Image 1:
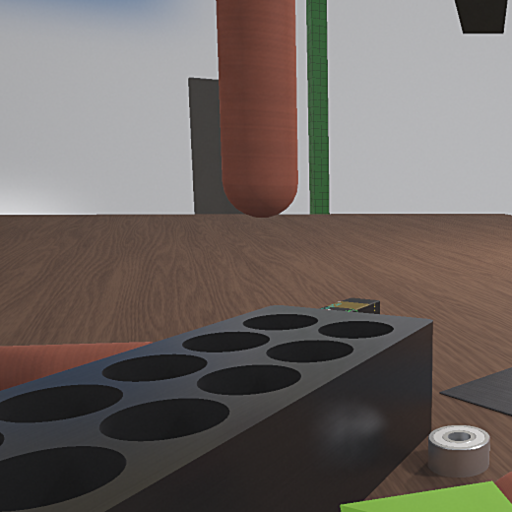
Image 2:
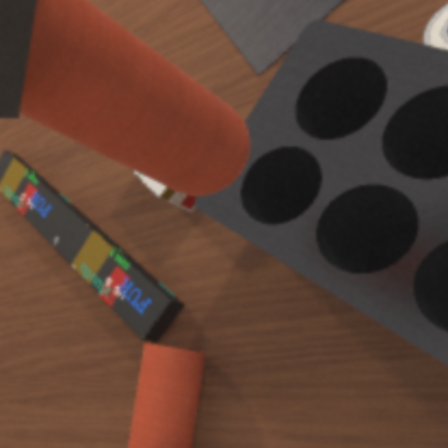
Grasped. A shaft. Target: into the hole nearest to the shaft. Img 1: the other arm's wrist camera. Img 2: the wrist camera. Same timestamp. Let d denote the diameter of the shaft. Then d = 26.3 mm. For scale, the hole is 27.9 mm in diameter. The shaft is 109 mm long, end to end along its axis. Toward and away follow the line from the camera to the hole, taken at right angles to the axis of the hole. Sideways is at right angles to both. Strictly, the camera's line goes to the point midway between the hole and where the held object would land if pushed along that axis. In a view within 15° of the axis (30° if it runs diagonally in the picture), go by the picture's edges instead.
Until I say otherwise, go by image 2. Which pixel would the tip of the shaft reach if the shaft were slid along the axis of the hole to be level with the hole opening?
(286, 200)

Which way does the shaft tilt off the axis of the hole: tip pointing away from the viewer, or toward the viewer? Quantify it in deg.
0 degrees

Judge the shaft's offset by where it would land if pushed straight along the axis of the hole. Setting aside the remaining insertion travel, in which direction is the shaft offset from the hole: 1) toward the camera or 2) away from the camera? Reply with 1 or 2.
1

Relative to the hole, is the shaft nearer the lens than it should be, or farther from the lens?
Nearer

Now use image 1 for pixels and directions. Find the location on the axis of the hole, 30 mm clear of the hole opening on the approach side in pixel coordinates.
(279, 244)

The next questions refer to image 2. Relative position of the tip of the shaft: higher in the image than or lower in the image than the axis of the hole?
lower

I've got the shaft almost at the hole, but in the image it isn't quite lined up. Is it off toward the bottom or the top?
bottom

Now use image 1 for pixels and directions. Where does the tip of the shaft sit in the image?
(261, 217)

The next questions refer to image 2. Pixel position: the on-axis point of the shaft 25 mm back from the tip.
(173, 132)

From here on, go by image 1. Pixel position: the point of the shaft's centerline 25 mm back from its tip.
(260, 148)

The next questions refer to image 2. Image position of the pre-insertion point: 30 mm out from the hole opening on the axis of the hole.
(234, 157)

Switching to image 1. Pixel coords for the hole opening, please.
(281, 321)

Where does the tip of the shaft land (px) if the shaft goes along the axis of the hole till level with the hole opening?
(265, 324)

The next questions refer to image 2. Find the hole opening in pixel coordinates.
(279, 185)

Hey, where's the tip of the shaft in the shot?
(223, 162)

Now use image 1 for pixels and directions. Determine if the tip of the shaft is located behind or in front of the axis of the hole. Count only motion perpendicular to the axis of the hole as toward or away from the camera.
in front

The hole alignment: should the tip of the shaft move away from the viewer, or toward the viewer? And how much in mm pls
2.9 mm away
